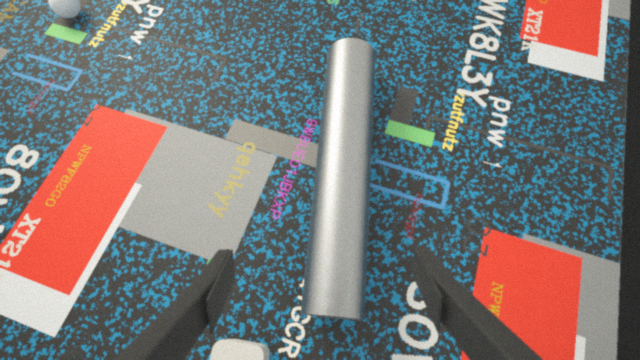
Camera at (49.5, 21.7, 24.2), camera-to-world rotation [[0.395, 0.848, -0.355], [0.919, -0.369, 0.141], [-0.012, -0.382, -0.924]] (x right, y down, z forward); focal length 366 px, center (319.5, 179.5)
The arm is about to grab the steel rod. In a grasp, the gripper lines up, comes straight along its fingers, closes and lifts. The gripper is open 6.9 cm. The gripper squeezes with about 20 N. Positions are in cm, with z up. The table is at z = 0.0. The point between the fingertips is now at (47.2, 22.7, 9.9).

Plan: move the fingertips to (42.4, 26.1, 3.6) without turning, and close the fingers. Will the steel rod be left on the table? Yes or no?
Yes

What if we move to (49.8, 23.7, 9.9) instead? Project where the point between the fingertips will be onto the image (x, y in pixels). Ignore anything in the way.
(377, 317)

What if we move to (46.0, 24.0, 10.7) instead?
(343, 214)

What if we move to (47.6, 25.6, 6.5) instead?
(381, 257)

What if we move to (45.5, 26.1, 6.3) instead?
(371, 216)

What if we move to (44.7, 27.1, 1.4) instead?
(370, 221)

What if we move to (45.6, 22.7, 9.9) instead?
(308, 226)

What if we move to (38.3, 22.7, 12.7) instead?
(235, 45)

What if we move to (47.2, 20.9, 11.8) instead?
(275, 273)
